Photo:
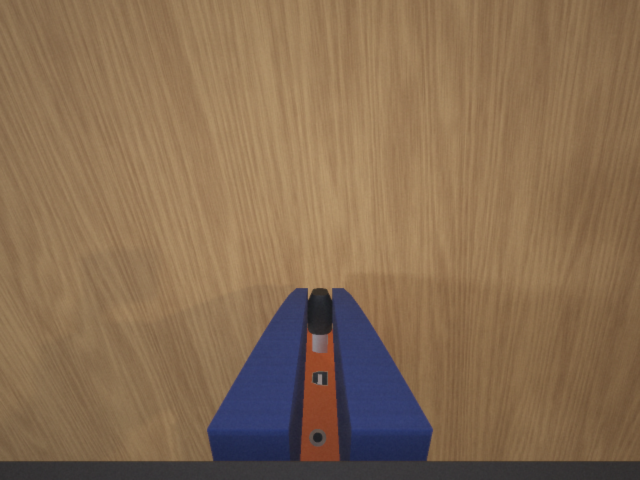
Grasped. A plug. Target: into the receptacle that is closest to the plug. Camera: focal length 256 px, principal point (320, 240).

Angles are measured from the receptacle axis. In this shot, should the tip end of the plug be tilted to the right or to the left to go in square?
It should be tilted to the left.
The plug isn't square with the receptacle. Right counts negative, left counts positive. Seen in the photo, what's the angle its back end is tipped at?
1.6°
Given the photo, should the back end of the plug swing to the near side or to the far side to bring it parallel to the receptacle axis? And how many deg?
Far side, 1.6 deg
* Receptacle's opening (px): (320, 377)
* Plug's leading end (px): (319, 347)
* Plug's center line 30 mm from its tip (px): (319, 296)
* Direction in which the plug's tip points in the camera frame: [0.00, 0.94, 0.33]
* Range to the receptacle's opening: 15.4 cm
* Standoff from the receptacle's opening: 18.8 mm
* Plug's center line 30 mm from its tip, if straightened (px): (321, 295)
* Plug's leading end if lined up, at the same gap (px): (321, 348)
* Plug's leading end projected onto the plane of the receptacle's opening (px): (318, 376)
